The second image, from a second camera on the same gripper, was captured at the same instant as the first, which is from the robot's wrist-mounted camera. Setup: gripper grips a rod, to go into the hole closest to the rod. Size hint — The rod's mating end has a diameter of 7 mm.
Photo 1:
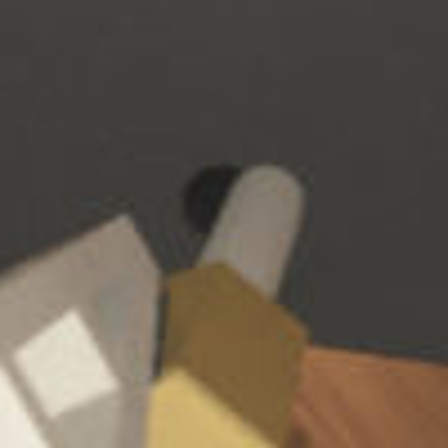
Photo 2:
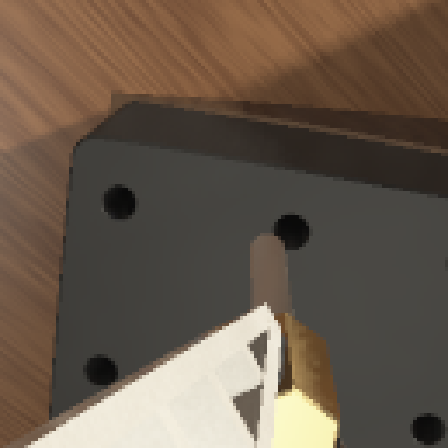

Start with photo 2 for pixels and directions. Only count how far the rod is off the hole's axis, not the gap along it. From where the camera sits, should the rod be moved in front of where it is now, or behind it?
in front
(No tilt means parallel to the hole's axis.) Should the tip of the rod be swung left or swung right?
It should be swung right.
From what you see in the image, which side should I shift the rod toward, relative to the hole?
The right
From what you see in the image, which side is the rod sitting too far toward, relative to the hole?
The left
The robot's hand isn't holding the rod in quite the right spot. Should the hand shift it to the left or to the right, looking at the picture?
It should shift it to the right.
